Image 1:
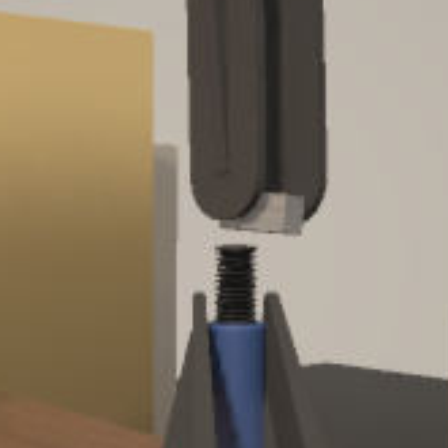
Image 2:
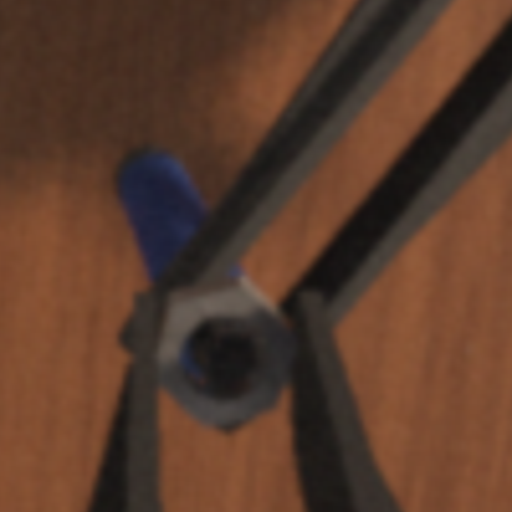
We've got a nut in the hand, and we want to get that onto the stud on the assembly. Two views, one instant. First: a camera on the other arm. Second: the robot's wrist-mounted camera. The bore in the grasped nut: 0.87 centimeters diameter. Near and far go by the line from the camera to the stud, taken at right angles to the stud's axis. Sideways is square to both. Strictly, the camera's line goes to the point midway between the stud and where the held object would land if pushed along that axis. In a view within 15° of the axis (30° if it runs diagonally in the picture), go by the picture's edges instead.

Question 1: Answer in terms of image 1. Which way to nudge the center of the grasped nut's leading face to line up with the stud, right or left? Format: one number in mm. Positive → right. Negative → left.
-4.3
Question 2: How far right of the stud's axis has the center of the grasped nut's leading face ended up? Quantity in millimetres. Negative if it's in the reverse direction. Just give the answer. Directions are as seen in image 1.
4.3
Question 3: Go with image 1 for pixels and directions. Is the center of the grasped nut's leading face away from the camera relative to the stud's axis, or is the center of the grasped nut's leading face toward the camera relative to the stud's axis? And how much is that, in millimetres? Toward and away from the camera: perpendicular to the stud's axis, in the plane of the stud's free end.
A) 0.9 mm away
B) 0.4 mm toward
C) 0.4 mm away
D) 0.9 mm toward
D
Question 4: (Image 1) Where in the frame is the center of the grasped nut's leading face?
[260, 231]
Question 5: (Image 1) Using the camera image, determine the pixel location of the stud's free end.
[236, 245]
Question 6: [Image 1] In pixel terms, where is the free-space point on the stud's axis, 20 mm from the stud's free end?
[236, 133]
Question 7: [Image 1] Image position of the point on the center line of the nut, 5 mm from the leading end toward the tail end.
[262, 203]
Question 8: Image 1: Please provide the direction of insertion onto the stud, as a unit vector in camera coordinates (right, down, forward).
[0.00, 1.00, 0.06]
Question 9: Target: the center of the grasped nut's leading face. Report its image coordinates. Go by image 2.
[221, 343]
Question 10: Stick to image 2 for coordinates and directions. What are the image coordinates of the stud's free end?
[240, 371]
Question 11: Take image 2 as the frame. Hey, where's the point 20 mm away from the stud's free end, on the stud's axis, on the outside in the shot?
[268, 429]
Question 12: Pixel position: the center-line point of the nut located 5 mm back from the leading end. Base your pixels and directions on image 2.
[223, 353]
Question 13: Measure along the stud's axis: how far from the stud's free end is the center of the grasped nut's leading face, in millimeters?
2.5 mm
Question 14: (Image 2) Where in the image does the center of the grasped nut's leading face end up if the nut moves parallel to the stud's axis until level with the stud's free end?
[218, 336]
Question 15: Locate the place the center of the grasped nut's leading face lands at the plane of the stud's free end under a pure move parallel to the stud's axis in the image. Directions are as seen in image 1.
[260, 246]
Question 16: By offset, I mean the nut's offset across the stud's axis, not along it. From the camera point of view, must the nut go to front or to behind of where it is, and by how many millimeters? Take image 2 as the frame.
To behind, 4.4 mm
